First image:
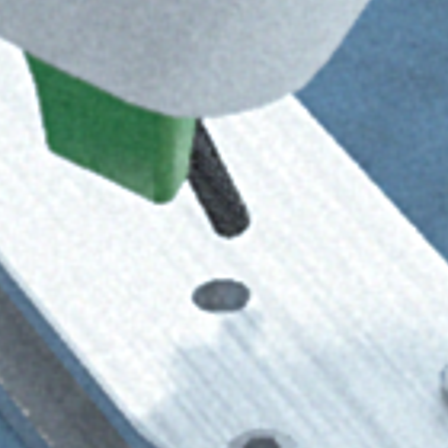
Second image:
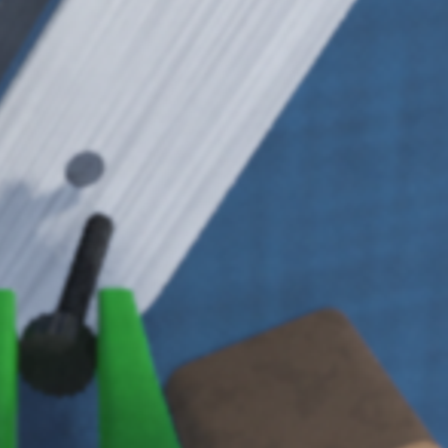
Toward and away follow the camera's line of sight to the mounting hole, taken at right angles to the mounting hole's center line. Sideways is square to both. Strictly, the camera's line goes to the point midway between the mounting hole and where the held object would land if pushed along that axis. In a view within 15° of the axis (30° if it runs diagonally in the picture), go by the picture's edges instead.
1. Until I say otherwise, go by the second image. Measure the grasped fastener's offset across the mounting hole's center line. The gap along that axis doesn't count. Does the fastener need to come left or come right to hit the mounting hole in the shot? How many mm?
Right, 1.2 mm

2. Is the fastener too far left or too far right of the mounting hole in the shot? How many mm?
Left, 1.2 mm

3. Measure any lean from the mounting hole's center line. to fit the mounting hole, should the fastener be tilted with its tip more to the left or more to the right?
left

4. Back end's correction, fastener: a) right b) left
a

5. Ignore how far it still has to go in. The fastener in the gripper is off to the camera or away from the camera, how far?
Away from the camera, 1.3 mm.

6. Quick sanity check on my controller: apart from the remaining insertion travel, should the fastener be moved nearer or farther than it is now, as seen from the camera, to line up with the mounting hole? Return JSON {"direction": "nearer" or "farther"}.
{"direction": "nearer"}
